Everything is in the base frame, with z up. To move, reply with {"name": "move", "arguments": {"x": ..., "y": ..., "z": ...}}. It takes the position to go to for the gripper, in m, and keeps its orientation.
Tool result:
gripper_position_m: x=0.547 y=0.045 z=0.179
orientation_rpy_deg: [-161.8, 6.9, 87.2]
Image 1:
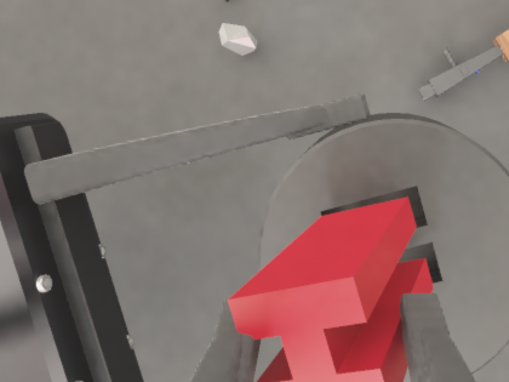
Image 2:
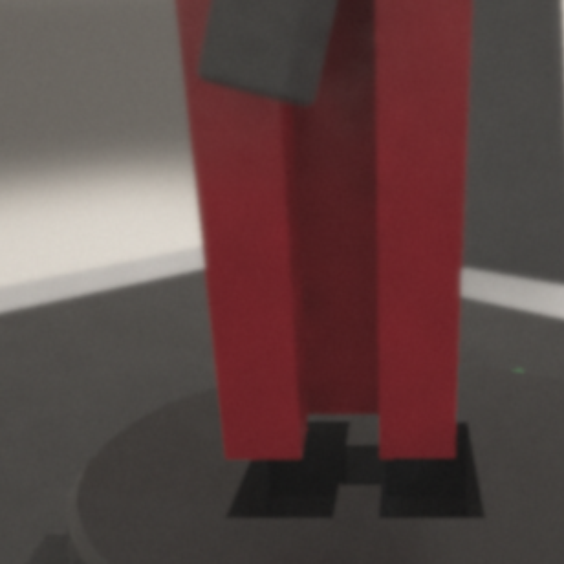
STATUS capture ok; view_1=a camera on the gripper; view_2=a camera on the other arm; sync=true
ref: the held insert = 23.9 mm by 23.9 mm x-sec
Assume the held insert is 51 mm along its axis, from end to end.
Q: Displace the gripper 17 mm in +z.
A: {"name": "move", "arguments": {"x": 0.547, "y": 0.045, "z": 0.196}}
